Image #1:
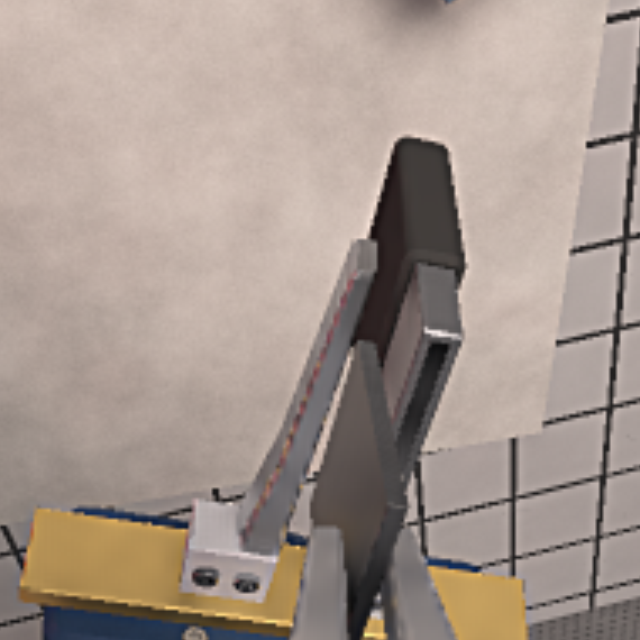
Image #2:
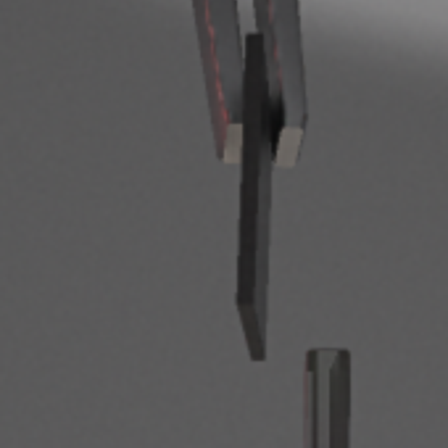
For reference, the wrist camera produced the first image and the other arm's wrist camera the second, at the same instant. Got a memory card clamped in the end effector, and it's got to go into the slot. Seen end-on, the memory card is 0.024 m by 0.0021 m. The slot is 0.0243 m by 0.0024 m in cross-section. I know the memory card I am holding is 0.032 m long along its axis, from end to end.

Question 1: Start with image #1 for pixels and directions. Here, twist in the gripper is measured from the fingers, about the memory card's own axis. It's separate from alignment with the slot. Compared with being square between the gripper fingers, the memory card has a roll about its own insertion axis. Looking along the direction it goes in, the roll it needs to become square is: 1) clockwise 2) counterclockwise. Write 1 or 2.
2

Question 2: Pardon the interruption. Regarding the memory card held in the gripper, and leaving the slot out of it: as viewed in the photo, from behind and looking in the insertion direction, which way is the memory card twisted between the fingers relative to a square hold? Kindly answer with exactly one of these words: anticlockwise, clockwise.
clockwise

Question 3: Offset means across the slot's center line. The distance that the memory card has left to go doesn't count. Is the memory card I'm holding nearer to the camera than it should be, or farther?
It's nearer than it should be.

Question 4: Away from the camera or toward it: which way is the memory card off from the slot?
toward

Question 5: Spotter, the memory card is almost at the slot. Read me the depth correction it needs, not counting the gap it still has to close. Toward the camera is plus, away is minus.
-2 mm

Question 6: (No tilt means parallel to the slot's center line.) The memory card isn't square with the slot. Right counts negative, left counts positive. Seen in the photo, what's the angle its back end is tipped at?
-4°

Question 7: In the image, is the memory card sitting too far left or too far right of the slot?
Left

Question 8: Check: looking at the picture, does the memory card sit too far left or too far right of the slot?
Too far left

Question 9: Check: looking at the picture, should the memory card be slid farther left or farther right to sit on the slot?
Farther right

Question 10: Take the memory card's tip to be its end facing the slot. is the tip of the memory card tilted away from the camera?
yes
